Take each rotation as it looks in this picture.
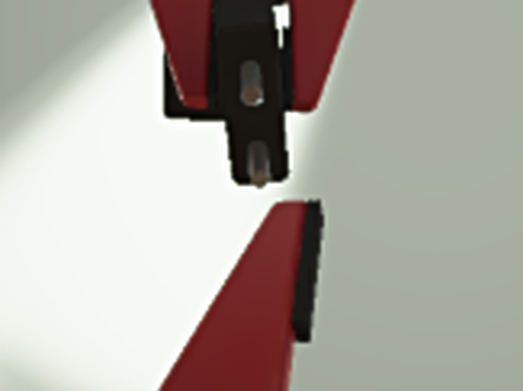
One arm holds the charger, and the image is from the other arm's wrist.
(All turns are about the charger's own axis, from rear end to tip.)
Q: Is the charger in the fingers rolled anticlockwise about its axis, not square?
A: yes
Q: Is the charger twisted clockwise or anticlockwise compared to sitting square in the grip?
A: anticlockwise
